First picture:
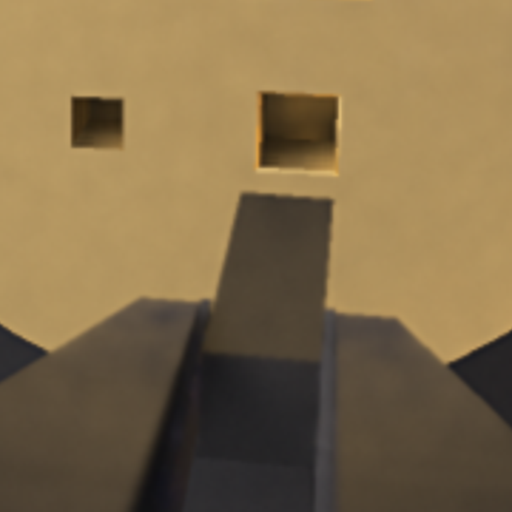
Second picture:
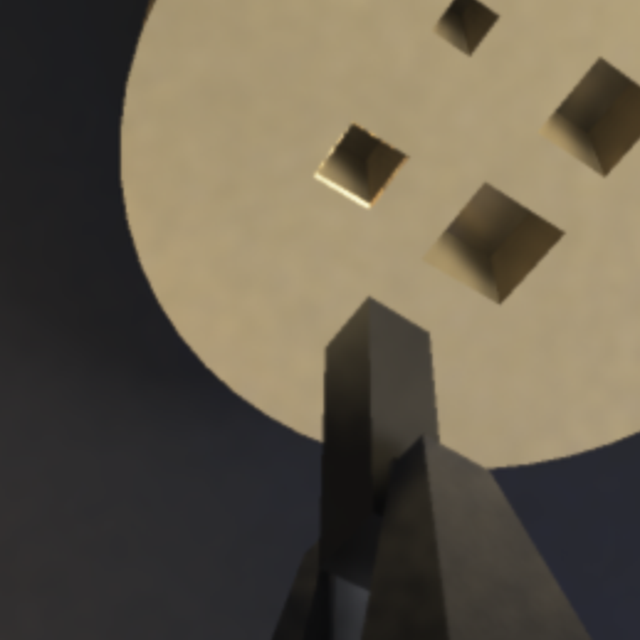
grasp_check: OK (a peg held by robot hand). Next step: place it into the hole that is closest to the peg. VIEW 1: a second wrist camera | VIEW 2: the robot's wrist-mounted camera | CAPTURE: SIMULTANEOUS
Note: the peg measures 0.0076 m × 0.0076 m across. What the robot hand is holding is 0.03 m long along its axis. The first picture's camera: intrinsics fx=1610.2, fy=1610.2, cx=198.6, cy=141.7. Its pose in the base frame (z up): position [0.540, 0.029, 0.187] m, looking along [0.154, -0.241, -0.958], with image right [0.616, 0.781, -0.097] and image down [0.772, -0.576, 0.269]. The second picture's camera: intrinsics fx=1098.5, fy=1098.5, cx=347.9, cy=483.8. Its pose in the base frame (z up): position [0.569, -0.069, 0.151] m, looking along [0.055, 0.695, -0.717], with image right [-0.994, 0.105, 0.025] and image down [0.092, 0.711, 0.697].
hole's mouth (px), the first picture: (298, 133)
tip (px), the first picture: (284, 238)
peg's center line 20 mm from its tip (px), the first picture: (268, 341)
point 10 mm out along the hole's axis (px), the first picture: (294, 160)
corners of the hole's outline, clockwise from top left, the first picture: (261, 94), (338, 98), (335, 172), (258, 168)
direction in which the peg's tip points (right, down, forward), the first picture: [0.11, -0.30, 0.95]
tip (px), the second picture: (377, 340)
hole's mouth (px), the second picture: (361, 166)
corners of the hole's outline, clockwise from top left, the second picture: (352, 124), (406, 157), (369, 206), (316, 175)
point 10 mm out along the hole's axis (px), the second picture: (364, 208)
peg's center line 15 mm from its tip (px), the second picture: (380, 436)
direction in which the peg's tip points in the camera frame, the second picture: [0.00, -0.68, 0.74]
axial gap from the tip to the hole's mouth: 35 mm
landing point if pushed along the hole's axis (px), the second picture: (364, 170)
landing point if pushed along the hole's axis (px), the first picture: (300, 127)
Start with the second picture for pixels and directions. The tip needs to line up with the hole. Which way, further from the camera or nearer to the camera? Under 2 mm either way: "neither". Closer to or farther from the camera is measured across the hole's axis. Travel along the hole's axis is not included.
neither
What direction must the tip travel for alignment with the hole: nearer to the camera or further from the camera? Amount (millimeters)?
1 mm nearer
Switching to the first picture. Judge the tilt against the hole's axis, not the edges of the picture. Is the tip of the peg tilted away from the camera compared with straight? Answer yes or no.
no
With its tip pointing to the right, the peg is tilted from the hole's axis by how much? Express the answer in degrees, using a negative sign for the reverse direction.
0
